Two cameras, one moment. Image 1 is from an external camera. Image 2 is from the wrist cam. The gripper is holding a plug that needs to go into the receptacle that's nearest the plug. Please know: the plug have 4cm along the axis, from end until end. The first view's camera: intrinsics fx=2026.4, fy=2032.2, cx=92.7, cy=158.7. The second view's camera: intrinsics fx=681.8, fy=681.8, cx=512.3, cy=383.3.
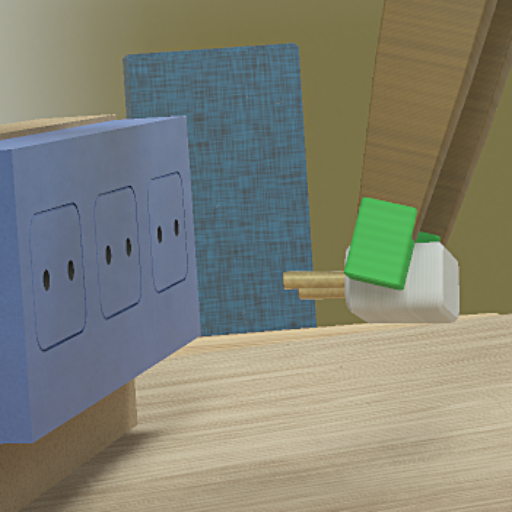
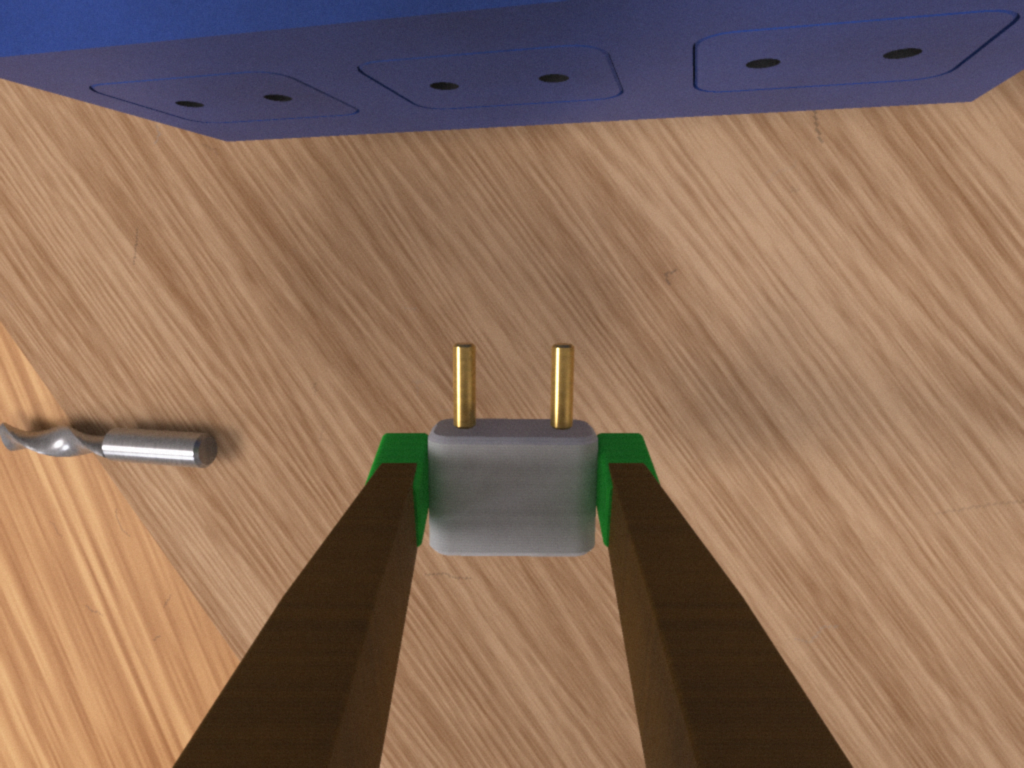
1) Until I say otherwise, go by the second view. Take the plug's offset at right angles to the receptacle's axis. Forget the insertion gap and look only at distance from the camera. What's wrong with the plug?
Too far from the camera.
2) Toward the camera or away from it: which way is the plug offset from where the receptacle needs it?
Away
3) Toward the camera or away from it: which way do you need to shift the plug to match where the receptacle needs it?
Toward
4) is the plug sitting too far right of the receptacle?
yes
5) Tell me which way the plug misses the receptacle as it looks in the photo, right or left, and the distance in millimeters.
Right, 3 millimeters
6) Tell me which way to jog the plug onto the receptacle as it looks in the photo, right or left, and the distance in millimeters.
Left, 3 millimeters
